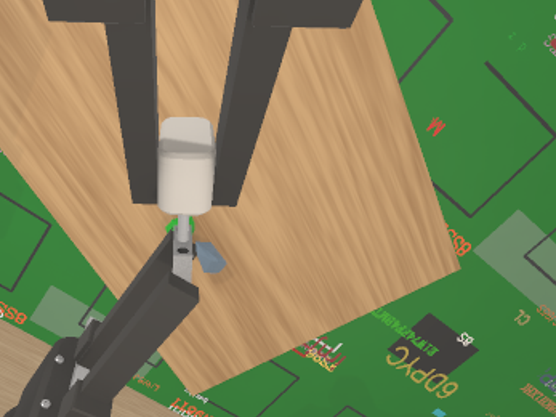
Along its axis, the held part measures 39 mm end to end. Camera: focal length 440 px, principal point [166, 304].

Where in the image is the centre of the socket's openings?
[182, 239]
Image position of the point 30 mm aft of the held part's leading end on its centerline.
[186, 158]
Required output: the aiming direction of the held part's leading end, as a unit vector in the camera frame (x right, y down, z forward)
[-0.02, 0.75, 0.66]
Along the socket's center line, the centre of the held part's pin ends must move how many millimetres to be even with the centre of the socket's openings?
9 mm
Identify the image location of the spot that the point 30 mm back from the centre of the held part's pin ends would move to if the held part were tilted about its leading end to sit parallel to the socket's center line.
[185, 156]
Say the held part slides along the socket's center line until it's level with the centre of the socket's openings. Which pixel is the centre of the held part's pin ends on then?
[182, 246]
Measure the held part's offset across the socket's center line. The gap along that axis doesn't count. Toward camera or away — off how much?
6 mm toward the camera.
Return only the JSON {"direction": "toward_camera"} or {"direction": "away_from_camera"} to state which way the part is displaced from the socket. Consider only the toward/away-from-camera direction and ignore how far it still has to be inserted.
{"direction": "toward_camera"}
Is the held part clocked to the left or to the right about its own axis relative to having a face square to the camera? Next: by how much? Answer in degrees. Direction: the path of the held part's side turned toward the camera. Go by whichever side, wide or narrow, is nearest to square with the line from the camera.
Right, 1 deg
